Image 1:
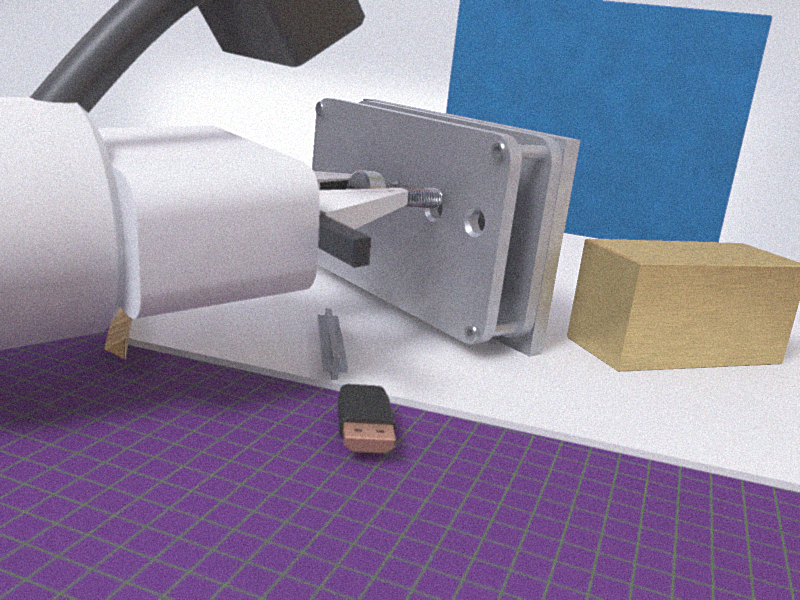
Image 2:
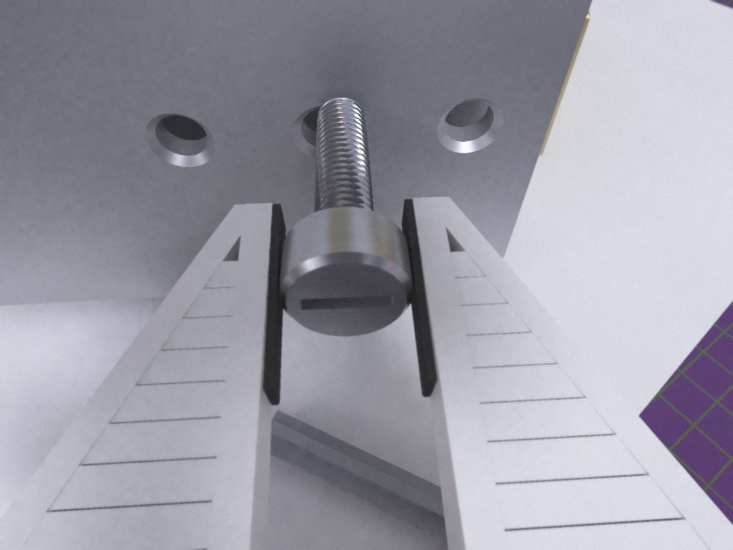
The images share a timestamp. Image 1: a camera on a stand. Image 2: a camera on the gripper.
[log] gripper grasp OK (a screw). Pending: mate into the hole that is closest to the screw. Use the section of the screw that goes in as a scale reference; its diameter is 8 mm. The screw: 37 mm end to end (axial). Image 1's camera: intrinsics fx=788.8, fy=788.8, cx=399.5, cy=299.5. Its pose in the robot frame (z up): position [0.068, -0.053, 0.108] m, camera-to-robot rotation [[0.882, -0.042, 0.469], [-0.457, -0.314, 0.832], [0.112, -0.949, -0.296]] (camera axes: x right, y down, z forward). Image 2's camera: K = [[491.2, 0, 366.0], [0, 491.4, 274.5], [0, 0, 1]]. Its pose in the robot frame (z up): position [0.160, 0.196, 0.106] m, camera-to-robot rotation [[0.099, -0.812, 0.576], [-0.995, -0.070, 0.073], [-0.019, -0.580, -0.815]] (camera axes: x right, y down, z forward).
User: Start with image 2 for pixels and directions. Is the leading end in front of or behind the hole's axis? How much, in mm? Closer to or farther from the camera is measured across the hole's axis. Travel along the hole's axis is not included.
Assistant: In front, 4 mm
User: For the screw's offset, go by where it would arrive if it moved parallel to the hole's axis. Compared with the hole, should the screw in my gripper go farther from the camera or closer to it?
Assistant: It should go farther from the camera.
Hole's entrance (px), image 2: [326, 134]
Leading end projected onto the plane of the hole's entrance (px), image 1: [439, 198]
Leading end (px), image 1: [436, 198]
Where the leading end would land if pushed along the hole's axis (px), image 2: [341, 112]
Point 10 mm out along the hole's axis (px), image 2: [326, 175]
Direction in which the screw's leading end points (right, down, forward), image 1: [0.79, -0.01, 0.61]
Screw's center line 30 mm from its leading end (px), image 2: [345, 254]
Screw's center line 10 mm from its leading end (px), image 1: [415, 196]
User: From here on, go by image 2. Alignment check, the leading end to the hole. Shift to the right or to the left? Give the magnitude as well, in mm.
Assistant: Left, 3 mm
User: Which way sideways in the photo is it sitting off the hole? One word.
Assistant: right
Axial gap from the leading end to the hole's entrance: 2 mm
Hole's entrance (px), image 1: [433, 207]
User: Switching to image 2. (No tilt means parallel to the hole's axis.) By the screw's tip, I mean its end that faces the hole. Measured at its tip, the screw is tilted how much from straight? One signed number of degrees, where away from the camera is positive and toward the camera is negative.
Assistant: +5°
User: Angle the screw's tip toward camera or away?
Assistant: toward
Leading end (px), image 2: [341, 118]
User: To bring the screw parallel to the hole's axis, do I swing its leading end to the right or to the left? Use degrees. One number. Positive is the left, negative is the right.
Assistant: 0
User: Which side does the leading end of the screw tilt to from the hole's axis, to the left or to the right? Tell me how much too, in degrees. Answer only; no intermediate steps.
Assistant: 0°
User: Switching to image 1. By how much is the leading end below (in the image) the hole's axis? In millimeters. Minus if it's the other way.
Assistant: -3
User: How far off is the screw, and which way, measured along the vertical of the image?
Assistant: 3 mm toward the top
